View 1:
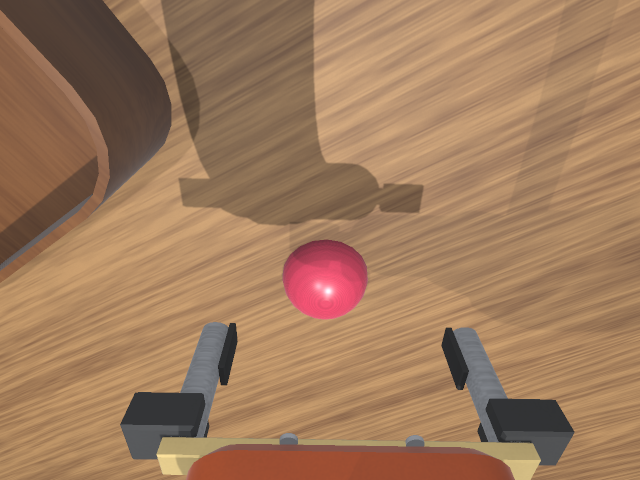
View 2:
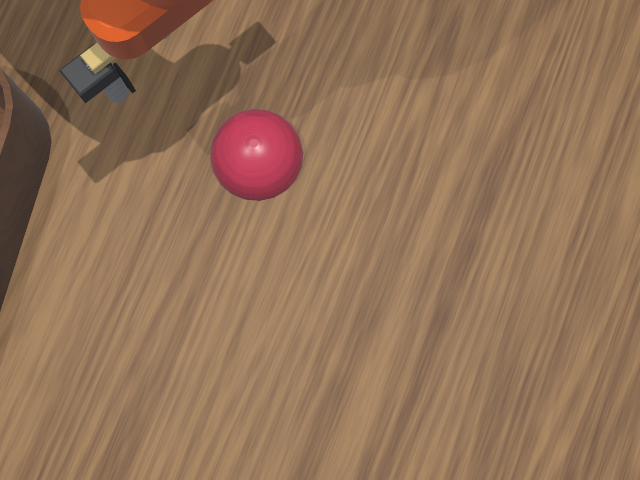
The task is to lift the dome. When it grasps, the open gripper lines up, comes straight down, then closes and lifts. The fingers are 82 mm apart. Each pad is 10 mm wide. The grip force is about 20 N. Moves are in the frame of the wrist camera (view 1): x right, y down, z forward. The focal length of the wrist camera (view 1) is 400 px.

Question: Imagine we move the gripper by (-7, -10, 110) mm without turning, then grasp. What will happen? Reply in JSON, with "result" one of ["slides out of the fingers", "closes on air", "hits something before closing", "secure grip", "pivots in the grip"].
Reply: {"result": "secure grip"}
